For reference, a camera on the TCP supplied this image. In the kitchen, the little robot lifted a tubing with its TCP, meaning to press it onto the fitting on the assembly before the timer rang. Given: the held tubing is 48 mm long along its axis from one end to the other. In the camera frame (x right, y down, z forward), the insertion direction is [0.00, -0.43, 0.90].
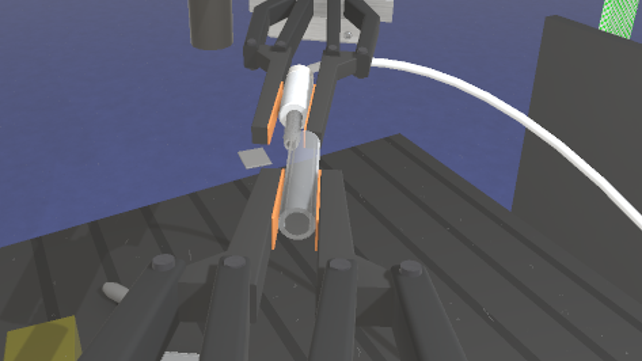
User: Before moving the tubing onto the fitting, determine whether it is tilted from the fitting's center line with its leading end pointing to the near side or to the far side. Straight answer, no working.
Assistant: far side

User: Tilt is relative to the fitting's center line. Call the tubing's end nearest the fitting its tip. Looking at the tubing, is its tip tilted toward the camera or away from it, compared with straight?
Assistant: away

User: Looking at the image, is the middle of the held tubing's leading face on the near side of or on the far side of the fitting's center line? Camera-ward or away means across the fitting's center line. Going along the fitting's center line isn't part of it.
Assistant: near side

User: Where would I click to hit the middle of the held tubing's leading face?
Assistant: (305, 143)

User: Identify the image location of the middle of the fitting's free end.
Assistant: (291, 144)

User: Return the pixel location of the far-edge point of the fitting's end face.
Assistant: (290, 150)

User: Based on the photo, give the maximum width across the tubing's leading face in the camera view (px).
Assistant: 30 px

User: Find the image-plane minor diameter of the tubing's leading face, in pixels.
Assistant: 26 px

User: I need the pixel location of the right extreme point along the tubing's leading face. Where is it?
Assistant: (320, 145)

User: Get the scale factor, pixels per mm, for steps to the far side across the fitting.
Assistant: 2.1

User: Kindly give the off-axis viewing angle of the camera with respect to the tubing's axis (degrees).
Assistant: 28.0 degrees

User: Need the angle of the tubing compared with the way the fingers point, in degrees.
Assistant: 9.5 degrees

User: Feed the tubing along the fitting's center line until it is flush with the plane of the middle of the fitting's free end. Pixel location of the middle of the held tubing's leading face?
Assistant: (308, 107)
